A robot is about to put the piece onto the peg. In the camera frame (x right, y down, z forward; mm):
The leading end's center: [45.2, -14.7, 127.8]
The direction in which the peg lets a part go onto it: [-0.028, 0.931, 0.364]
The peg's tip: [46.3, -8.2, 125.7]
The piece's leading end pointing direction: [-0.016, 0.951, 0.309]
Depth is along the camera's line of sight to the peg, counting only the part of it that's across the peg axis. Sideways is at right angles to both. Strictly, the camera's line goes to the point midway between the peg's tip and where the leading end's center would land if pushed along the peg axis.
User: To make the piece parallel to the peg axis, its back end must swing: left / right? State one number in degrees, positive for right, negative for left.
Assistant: 2
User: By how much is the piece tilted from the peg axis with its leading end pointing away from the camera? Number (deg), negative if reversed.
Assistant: -3
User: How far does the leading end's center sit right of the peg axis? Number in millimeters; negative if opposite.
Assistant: -3
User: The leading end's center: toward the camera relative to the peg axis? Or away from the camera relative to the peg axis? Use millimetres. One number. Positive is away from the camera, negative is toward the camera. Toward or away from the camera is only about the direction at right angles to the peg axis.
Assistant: 4
